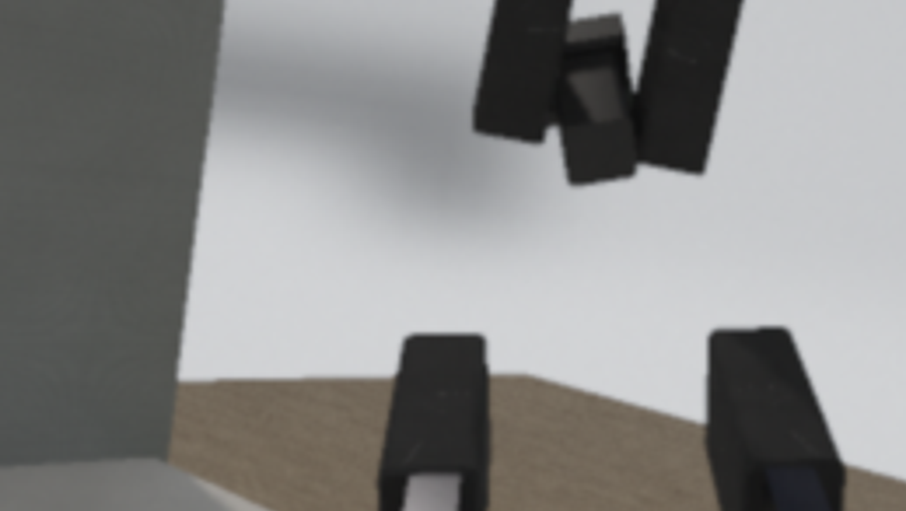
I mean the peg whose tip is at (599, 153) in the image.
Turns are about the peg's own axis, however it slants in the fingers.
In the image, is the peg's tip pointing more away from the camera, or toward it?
toward
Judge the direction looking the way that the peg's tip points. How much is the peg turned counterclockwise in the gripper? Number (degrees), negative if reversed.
-20
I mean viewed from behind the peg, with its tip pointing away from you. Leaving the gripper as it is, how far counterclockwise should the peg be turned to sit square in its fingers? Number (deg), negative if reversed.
20
